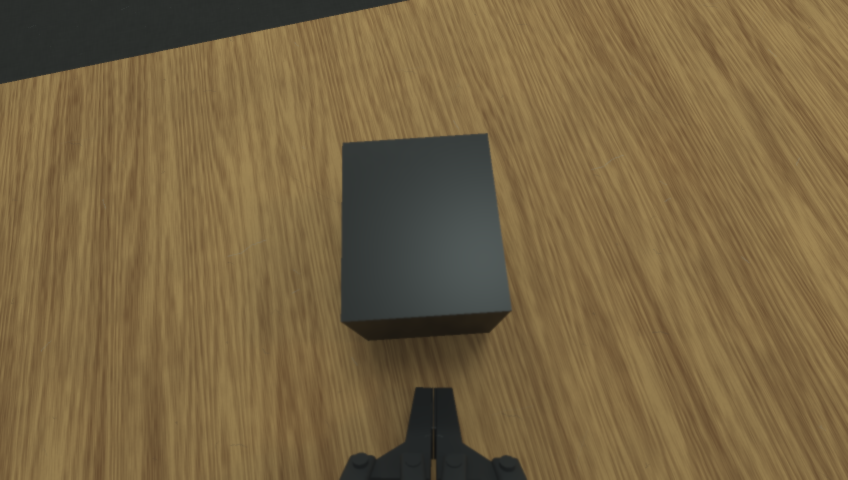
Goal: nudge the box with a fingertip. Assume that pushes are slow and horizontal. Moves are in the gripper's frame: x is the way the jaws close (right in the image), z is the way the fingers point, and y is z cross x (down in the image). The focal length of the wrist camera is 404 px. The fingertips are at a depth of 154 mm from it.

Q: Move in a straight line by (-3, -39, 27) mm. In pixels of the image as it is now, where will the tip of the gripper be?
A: (426, 281)

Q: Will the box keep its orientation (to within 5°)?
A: Yes

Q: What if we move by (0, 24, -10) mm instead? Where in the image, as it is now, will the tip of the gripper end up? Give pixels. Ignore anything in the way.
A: (433, 472)
